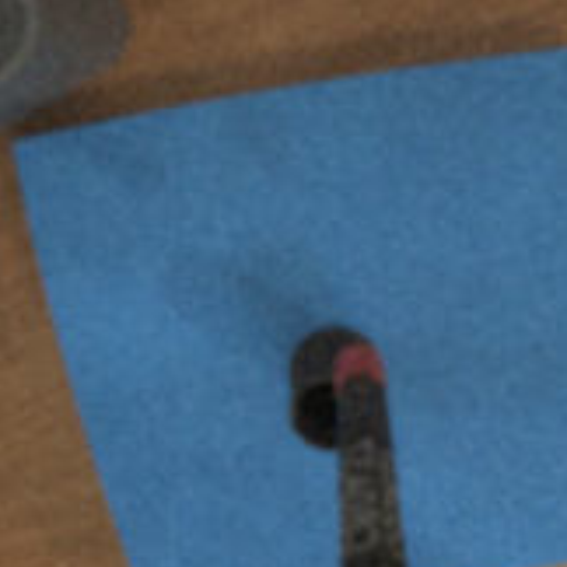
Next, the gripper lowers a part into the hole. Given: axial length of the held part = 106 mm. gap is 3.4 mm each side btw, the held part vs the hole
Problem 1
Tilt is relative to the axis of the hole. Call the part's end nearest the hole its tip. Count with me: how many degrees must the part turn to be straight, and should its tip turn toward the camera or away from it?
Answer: 7 degrees, away from the camera.

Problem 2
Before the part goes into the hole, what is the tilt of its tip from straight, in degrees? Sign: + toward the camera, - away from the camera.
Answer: +7°

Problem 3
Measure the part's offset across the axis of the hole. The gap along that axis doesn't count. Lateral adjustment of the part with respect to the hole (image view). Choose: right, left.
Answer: Left

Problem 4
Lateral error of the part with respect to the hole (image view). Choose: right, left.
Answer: Right

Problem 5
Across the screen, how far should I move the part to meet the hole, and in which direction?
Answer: 4.8 mm to the left

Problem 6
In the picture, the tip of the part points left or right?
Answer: left

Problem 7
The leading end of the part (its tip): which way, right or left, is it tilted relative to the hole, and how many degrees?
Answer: Left, 3°

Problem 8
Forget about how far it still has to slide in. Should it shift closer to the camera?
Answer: No
